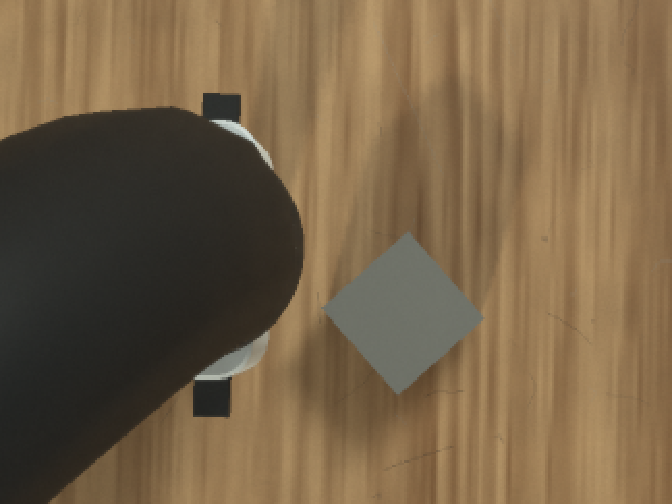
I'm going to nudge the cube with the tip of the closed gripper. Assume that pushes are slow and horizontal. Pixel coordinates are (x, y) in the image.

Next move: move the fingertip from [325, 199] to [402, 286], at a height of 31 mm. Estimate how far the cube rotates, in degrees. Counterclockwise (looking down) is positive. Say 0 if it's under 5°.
-24
